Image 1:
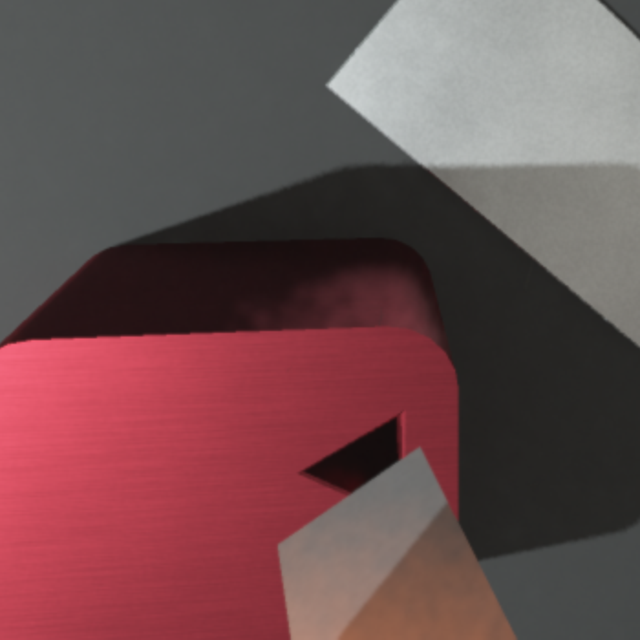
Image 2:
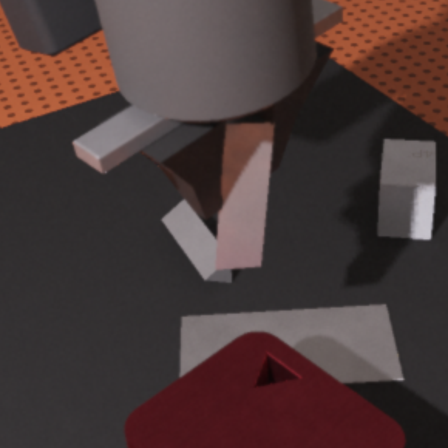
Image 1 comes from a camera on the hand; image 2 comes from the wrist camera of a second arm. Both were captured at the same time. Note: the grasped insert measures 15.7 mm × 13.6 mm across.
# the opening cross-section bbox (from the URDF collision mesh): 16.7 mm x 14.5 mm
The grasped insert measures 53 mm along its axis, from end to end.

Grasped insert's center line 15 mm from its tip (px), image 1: (409, 633)
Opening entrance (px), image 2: (273, 372)
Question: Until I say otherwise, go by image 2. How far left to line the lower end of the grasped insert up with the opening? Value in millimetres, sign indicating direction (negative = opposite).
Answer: -11.1
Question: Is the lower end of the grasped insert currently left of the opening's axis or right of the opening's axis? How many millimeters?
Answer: Left, 11.1 mm
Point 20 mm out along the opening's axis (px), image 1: (370, 553)
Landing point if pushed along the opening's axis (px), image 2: (241, 346)
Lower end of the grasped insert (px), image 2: (235, 260)
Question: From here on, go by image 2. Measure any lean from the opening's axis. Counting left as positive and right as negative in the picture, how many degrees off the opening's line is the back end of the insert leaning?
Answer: -7°
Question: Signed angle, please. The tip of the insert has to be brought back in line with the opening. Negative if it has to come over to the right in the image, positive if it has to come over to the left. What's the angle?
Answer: -7°
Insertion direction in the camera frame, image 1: [-0.12, -0.23, 0.97]
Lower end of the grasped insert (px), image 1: (374, 528)
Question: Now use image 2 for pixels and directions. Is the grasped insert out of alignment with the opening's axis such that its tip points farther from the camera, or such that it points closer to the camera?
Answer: Closer
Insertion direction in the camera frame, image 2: [0.04, 0.81, 0.59]
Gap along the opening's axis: 41.3 mm
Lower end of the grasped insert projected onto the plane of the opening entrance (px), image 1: (370, 357)
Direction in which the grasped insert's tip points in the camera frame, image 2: [-0.07, 0.88, 0.48]
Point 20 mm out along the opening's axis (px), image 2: (272, 331)
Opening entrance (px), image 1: (369, 469)
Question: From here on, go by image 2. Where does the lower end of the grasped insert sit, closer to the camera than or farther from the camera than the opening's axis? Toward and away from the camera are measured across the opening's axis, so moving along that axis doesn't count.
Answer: Farther
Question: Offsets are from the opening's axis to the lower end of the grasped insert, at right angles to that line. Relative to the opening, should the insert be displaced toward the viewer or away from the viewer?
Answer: Toward the viewer
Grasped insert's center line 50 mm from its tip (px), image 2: (245, 127)
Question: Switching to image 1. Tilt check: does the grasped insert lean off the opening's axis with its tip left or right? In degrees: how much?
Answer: Left, 10 degrees
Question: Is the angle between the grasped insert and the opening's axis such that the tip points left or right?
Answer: Left
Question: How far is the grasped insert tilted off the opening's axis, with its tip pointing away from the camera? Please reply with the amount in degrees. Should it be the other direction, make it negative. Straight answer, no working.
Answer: 1
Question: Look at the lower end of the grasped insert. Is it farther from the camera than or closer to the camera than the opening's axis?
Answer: Closer
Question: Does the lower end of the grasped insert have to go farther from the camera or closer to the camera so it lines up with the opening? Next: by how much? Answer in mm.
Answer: Farther, 17.5 mm
